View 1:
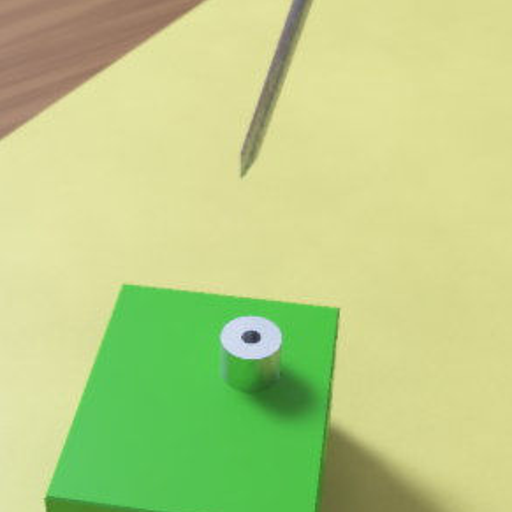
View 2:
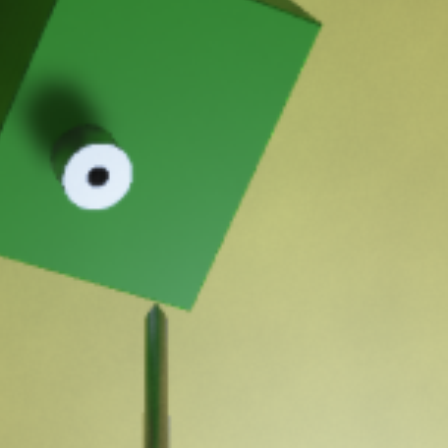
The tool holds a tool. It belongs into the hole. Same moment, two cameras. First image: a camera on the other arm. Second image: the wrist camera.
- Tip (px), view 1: [240, 178]
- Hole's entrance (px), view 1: [251, 337]
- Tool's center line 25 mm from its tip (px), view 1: [291, 32]
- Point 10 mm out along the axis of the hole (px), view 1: [252, 291]
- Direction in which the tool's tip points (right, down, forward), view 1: [-0.28, 0.82, 0.50]
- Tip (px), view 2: [156, 304]
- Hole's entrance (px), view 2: [97, 176]
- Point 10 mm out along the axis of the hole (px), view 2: [116, 204]
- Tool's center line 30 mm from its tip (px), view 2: [156, 432]
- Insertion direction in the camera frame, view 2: [-0.29, -0.29, 0.91]
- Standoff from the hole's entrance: 27.6 mm
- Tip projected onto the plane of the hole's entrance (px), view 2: [100, 217]
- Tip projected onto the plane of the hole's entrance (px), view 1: [239, 312]
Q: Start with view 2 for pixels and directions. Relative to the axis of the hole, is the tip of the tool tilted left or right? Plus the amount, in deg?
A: Right, 16.6°
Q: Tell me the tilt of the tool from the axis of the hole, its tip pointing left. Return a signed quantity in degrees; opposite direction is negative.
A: -16.6
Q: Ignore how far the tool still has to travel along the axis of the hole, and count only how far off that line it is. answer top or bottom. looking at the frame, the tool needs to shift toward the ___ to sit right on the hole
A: top
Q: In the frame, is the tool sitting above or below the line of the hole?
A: Below
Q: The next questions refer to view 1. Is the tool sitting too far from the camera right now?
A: Yes
